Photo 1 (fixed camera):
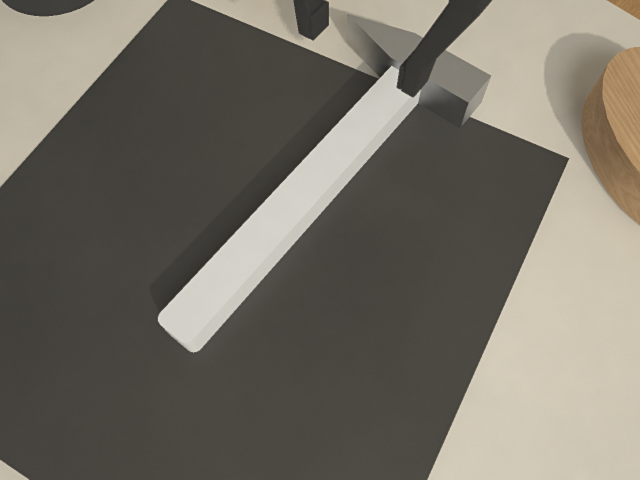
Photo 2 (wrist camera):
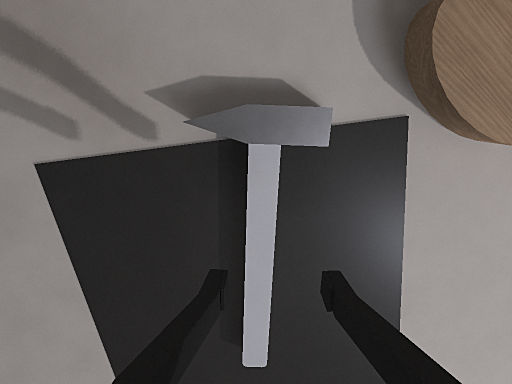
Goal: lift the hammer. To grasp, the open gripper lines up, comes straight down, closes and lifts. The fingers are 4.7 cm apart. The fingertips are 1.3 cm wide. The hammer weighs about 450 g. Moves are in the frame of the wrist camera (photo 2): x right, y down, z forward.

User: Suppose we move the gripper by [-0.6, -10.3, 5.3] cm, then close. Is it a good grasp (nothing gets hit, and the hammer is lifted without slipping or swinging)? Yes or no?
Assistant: No

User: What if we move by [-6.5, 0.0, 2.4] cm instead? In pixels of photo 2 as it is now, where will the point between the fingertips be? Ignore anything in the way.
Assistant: [163, 267]

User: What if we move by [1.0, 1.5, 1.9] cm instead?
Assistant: [288, 295]

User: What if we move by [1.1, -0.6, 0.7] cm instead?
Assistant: [294, 264]

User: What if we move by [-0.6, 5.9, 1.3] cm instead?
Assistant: [262, 378]
